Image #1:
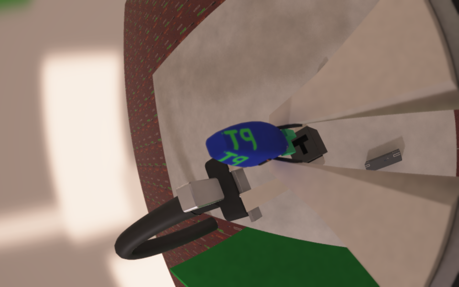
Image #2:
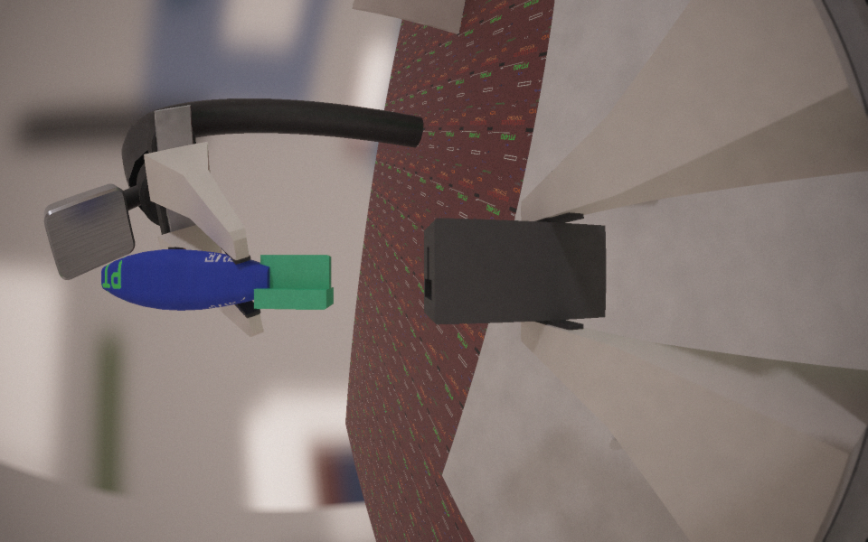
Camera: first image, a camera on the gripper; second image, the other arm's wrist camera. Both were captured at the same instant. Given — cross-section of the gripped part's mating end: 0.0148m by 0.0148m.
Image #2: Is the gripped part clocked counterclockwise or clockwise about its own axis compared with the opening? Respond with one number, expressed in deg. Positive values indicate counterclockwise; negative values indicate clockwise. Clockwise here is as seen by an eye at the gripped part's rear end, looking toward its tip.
0
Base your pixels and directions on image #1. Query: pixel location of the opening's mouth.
(302, 145)
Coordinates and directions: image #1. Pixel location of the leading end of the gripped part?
(289, 144)
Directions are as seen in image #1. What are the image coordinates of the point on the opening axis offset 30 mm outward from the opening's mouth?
(291, 146)
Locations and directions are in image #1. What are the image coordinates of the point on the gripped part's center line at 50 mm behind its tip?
(257, 144)
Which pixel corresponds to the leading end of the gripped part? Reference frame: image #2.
(330, 281)
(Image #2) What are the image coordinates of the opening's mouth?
(428, 272)
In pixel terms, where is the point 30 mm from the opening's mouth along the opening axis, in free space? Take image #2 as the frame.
(324, 272)
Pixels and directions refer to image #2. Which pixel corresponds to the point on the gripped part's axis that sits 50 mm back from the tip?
(178, 279)
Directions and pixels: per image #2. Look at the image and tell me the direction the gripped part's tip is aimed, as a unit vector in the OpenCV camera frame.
[0.99, 0.00, 0.12]
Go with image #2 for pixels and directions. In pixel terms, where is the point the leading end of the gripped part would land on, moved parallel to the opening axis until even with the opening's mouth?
(428, 281)
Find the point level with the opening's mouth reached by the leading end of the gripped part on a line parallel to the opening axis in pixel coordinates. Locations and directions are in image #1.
(299, 143)
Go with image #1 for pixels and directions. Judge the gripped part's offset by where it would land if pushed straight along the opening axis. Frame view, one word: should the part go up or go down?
down
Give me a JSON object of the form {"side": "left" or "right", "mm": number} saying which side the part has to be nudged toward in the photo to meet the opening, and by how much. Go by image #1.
{"side": "right", "mm": 2.3}
